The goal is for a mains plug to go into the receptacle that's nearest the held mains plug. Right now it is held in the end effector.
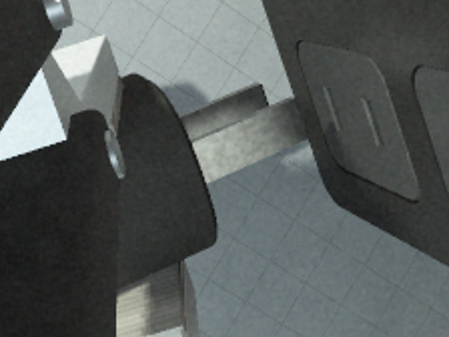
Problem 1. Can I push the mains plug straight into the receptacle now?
Not yet. Roll the mains plug 2 degrees counterclockwise, as seen from its tail end. Move the mains plug 5 mm down in the image and 2 mm towards the camera. Then slide it straight in.
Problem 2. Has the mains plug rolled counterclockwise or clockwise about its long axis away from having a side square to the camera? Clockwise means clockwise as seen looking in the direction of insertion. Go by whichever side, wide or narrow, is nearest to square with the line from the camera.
Clockwise
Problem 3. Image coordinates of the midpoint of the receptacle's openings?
(353, 116)
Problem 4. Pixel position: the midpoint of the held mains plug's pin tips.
(283, 108)
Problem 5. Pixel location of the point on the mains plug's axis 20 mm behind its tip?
(163, 160)
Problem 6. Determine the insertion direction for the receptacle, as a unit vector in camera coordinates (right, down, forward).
[0.91, -0.34, 0.24]
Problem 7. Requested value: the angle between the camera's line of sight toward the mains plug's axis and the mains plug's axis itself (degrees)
72 degrees
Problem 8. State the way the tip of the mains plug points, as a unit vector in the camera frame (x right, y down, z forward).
[0.91, -0.34, 0.24]
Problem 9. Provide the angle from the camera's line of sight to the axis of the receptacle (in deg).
68 degrees
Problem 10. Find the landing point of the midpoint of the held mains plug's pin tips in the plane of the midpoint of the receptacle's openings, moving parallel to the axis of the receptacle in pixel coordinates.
(333, 86)
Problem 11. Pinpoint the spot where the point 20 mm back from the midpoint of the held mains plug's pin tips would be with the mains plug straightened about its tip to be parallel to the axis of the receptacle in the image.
(163, 160)
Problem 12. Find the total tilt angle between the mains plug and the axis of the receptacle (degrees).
0 degrees
